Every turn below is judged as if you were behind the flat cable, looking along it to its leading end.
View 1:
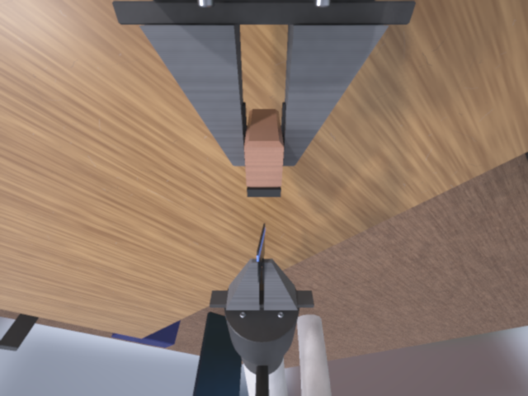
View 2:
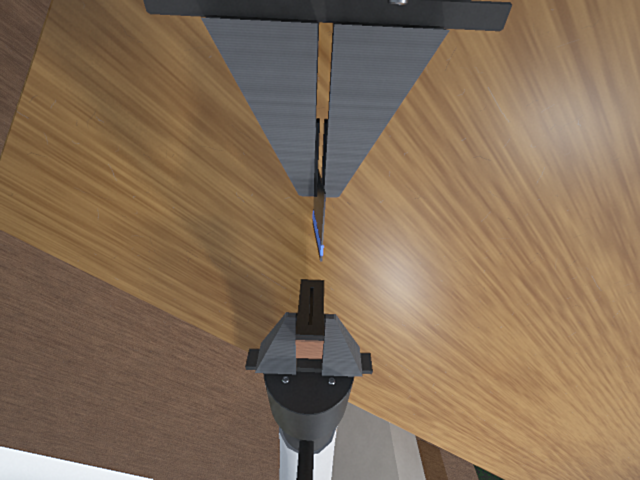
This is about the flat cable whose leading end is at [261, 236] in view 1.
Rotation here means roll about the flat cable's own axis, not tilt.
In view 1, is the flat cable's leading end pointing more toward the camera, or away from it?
toward
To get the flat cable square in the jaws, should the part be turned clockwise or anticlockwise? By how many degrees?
10 degrees clockwise
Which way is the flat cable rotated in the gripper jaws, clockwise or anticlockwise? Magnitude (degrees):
10 degrees anticlockwise
